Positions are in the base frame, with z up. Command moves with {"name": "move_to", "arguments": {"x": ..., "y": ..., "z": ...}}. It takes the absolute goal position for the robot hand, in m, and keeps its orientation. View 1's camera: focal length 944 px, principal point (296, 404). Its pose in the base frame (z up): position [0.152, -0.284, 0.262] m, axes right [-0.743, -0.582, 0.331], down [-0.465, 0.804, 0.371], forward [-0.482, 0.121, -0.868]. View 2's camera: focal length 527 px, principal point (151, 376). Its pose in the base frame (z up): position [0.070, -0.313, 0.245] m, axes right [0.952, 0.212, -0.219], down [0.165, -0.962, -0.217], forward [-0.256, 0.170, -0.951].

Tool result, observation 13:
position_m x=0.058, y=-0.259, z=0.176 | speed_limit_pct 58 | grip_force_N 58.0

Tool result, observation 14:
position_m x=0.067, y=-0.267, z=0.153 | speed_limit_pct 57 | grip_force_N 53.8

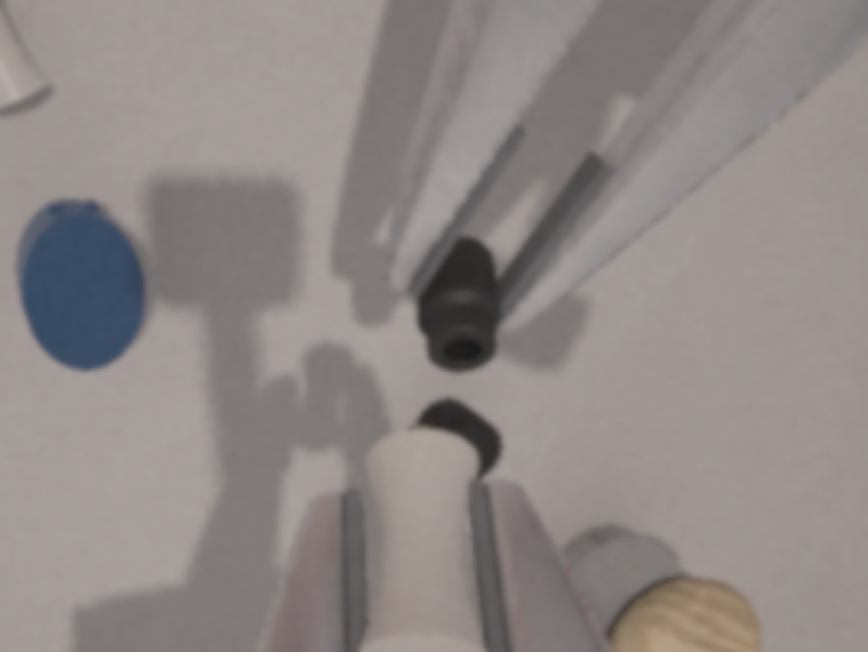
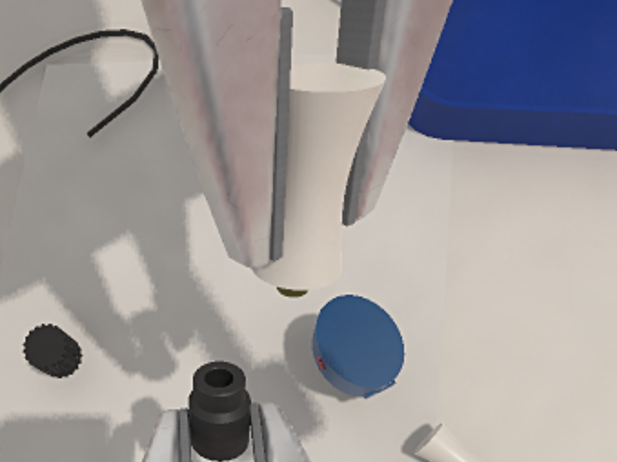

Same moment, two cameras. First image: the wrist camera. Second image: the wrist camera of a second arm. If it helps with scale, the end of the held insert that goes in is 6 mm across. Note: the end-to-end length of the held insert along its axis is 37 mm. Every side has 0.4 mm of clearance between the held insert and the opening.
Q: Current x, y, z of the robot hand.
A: x=0.067, y=-0.267, z=0.153
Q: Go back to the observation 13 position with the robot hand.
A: {"name": "move_to", "arguments": {"x": 0.058, "y": -0.259, "z": 0.176}}
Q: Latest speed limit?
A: 57%
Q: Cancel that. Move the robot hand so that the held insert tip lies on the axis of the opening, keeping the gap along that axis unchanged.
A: {"name": "move_to", "arguments": {"x": 0.052, "y": -0.265, "z": 0.151}}
